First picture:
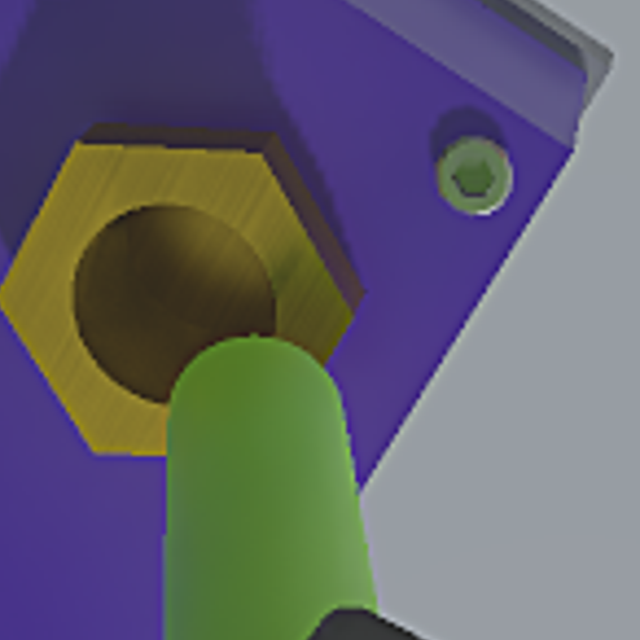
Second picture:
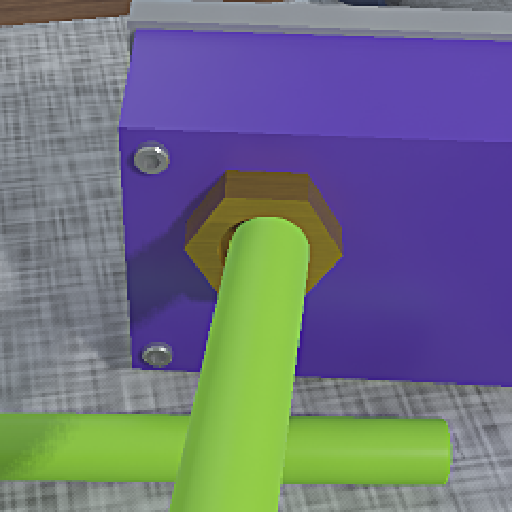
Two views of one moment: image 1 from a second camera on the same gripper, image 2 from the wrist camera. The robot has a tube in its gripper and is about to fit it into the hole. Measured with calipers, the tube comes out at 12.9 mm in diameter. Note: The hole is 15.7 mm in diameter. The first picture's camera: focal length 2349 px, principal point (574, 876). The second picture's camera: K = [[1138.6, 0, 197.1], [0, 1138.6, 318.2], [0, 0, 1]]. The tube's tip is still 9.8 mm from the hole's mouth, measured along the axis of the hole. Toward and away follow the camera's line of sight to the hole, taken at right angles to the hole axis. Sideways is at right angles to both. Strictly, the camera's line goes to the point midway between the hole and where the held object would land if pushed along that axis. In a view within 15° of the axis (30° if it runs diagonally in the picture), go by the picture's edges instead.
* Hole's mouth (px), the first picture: (174, 307)
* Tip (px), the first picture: (256, 422)
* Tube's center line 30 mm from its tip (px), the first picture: (268, 578)
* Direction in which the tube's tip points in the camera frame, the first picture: [-0.14, -0.50, 0.86]
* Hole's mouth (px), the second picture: (263, 252)
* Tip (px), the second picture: (269, 250)
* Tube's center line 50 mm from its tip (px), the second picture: (231, 465)
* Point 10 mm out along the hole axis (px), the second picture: (262, 292)
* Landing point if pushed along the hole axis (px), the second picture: (270, 211)
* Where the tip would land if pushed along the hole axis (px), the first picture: (276, 381)

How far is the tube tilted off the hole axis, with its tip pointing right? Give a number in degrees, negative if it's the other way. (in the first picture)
-9

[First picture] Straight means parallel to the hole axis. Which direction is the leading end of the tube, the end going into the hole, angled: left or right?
left

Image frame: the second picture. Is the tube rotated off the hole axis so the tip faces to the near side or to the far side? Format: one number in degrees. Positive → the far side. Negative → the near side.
+9

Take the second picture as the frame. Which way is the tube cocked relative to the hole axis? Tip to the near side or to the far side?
Far side
